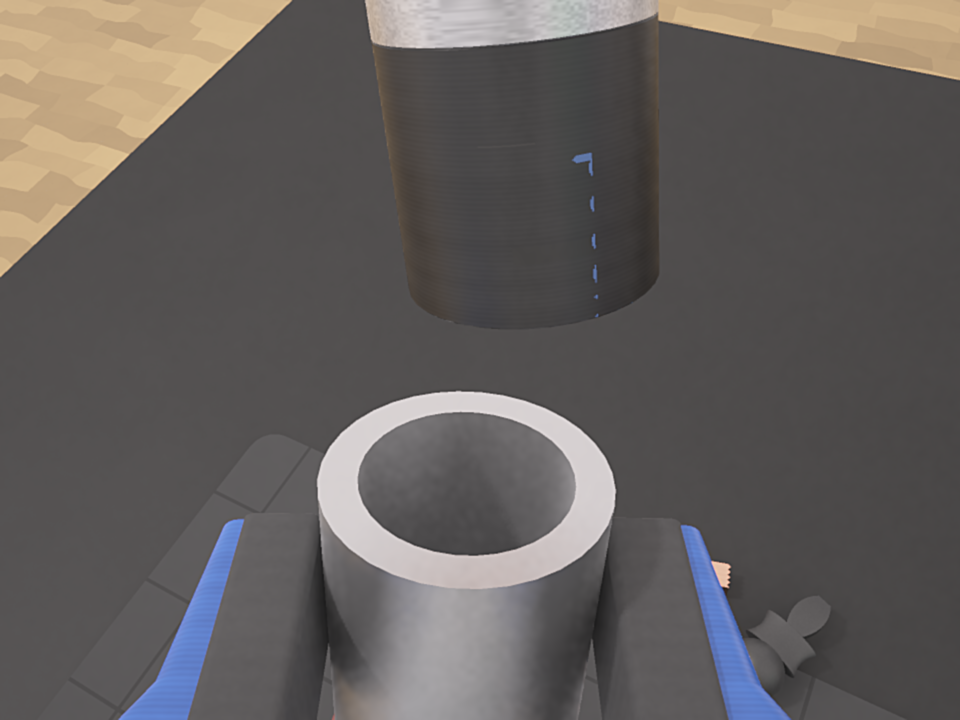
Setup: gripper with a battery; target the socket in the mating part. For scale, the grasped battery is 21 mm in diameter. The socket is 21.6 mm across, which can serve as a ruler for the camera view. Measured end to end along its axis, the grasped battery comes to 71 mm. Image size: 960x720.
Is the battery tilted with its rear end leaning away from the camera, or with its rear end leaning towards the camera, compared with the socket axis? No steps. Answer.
away

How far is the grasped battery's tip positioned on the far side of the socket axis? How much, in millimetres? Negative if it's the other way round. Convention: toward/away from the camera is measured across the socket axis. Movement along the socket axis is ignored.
-0.3

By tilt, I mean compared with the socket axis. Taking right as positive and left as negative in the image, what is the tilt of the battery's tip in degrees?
9°

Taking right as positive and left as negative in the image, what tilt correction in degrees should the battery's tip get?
-9°

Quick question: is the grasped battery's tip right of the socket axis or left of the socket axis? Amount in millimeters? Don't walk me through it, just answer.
4.8 mm right

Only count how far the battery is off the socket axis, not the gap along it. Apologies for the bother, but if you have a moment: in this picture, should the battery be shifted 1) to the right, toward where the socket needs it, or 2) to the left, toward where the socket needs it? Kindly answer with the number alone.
2

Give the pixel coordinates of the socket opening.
(467, 476)

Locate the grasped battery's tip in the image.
(532, 277)

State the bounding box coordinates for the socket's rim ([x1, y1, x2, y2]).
[357, 411, 575, 555]

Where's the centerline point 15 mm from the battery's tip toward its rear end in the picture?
(518, 96)

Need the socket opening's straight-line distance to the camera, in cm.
8.7 cm

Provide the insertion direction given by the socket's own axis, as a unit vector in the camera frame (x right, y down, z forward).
[-0.04, 0.84, 0.54]

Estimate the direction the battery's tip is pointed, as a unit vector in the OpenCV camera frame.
[0.10, 0.88, 0.47]

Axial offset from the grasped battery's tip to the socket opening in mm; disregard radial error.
22.6 mm

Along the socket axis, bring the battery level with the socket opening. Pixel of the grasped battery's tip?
(515, 481)
